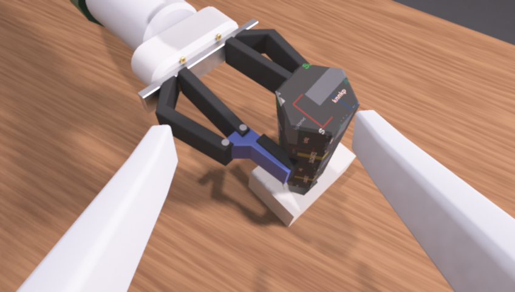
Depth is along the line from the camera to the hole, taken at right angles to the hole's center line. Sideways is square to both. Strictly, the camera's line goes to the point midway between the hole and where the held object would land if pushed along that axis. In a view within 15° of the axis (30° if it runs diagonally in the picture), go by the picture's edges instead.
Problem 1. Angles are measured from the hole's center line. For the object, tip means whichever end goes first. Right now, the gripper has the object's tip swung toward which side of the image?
Right
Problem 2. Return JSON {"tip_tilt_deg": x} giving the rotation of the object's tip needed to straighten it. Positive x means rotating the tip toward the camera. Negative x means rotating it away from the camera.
{"tip_tilt_deg": 16}
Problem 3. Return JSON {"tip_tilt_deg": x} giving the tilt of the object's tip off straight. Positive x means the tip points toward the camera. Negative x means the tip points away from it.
{"tip_tilt_deg": -16}
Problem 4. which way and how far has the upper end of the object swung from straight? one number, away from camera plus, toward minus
-16°
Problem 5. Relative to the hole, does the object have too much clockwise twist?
No.
